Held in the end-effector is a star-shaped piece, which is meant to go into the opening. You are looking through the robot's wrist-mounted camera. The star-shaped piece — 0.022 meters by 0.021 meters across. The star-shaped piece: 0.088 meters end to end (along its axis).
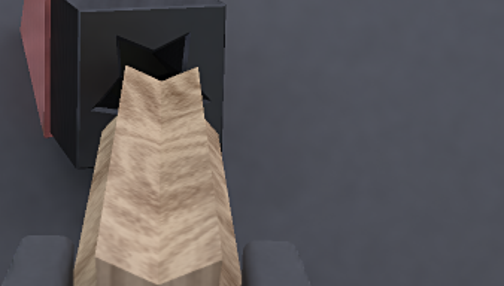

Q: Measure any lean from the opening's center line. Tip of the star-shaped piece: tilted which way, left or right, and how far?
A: 18° to the right

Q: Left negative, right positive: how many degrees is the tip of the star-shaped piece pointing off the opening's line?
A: 18°

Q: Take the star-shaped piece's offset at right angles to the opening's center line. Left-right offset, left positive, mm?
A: 2 mm

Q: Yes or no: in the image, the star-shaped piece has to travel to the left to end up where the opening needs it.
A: No

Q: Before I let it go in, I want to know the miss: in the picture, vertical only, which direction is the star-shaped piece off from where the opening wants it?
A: Down

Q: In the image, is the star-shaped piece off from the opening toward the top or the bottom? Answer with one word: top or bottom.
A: bottom

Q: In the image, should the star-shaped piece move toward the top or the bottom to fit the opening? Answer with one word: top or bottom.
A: top
